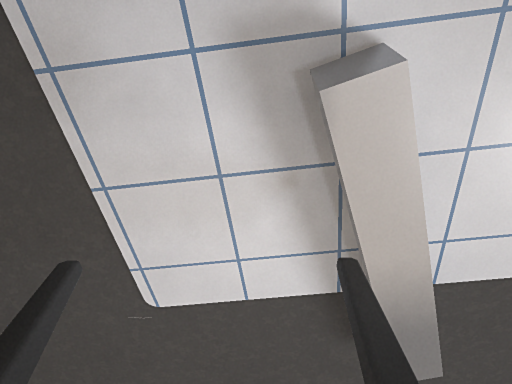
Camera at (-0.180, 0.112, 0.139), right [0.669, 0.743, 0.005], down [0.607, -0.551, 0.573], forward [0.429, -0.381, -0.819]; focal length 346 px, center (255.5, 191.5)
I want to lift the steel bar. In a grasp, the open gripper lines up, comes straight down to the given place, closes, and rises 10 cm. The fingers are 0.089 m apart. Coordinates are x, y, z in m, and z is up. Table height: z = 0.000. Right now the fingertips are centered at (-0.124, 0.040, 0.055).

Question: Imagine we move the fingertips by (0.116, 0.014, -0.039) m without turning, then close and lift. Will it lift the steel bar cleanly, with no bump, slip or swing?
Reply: No

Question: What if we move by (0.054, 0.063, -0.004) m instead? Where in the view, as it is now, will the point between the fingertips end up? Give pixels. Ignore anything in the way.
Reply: (442, 250)

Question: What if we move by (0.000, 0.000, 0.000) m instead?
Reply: (209, 263)

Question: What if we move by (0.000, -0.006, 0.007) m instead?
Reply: (193, 289)
